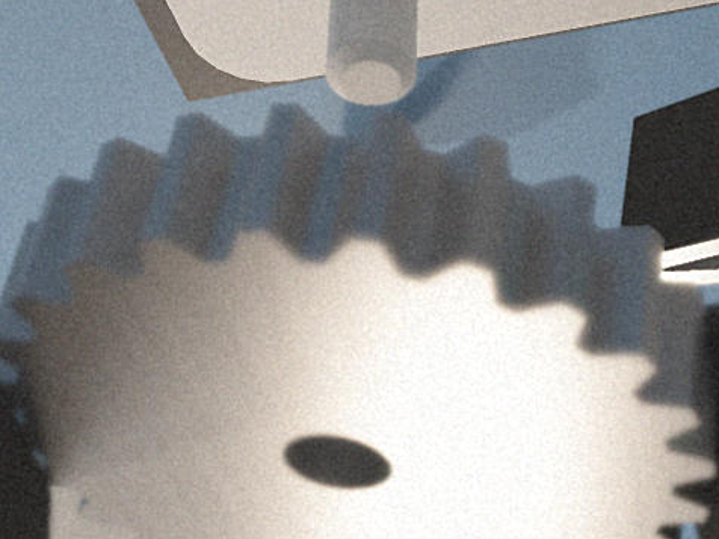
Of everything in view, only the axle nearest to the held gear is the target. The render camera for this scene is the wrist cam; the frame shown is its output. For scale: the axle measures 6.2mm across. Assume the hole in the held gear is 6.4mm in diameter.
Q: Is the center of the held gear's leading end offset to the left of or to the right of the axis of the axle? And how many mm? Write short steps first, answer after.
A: Leading end at (360, 347), axle at (370, 83)
Gap along the axis ≈ 22.0 mm
Pushed straight on, it lands at (370, 76)
Its miss has a component of 0.9 px to the left
Scale that way ≈ 14.94 px/mm
Offset = 0.9 / 14.94 = 0.1 mm
Answer: 0.1 mm left
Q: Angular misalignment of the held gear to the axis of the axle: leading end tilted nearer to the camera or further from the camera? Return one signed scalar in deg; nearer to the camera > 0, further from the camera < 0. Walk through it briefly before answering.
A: If it were straight, the held gear would be seen about 56° from end-on
It's seen about 57° from end-on
Its tail end leans 57 - 56 = 1° further from the camera, so its leading end points nearer to the camera
Answer: +1
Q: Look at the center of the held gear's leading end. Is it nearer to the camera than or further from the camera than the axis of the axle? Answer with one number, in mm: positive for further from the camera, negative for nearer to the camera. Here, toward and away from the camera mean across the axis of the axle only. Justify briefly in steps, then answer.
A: Leading end at (360, 347), axle at (370, 83)
Gap along the axis ≈ 22.0 mm
Pushed straight on, it lands at (370, 76)
Its miss has a component of 7.4 px nearer to the camera
Scale that way ≈ 10.67 px/mm
Offset = 7.4 / 10.67 = 0.7 mm
Answer: -0.7
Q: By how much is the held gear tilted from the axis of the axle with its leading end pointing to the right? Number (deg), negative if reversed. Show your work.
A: Leading end at (360, 347)
10 mm back along its center line: (332, 497)
If it were straight, that would be at (354, 498)
The difference has a component of 23.0 px to the left
At about 18.22 px/mm, that's 23.0 / 18.22 = 1.3 mm
Its tail end leans asin(1.3 / 10) = 7° that way, so its leading end points to the right
Answer: +7
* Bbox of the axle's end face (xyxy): [340, 61, 401, 105]
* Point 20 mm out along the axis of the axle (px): (362, 327)
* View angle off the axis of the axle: 46 deg
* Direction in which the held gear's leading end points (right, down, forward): [0.16, -0.83, 0.54]
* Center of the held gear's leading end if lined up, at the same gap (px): (361, 354)
